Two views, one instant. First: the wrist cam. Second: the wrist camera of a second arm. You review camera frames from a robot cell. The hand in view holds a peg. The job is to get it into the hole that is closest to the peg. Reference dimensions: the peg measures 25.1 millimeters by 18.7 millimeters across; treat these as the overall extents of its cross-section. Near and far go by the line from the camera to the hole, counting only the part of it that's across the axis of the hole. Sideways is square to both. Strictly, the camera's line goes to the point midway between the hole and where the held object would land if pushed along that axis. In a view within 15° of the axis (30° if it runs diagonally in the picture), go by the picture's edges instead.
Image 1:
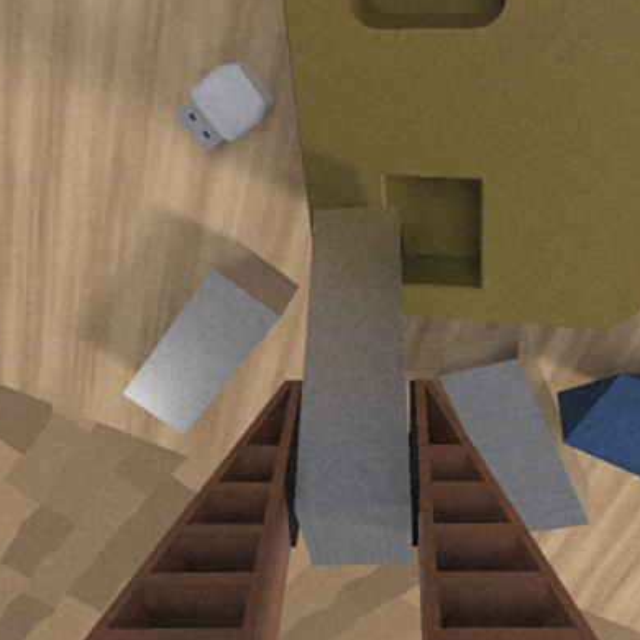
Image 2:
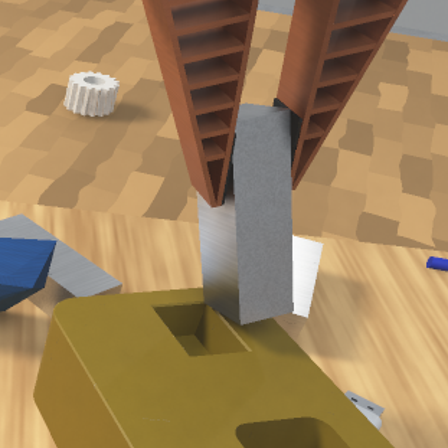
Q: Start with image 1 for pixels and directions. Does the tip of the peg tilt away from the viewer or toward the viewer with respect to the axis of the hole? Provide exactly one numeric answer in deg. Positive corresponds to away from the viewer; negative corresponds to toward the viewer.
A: -13
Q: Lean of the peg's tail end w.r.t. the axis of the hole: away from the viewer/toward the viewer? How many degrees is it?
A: away, 13°
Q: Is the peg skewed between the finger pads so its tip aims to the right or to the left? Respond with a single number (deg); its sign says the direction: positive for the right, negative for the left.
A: -1
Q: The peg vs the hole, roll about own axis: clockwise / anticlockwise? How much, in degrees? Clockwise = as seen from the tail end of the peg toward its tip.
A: clockwise, 3°
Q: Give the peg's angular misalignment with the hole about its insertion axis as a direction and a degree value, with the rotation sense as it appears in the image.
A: clockwise 3 deg
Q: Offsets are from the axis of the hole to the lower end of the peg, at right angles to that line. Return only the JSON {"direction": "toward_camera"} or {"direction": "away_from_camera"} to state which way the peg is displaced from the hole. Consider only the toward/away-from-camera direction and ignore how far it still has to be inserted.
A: {"direction": "away_from_camera"}
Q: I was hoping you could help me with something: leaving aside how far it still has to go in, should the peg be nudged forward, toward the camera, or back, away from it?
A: forward
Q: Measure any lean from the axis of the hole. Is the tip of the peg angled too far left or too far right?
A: Too far left
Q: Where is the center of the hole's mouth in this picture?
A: [433, 234]
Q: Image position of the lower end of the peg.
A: [360, 246]
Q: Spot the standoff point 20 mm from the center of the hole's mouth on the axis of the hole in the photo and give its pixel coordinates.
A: [417, 276]
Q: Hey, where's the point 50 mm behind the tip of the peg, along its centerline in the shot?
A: [358, 440]
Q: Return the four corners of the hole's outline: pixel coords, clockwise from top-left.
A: [383, 176], [480, 179], [480, 289], [391, 283]
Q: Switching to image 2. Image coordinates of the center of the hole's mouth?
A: [199, 327]
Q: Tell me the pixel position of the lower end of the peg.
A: [246, 307]
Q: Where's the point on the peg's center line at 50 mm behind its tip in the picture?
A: [241, 169]
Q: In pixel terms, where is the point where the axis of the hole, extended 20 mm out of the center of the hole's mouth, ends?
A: [218, 281]
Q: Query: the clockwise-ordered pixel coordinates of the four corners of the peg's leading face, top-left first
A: [203, 302], [252, 290], [293, 311], [240, 325]
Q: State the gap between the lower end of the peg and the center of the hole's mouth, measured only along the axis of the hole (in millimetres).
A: 7.3 mm
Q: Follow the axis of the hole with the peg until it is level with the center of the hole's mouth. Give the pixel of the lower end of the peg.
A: [239, 323]
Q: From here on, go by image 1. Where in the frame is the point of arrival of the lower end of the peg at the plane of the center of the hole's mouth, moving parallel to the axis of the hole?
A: [367, 232]
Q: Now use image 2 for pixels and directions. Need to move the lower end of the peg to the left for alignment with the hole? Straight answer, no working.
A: yes
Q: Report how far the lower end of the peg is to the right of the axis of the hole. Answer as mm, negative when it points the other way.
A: 11.8
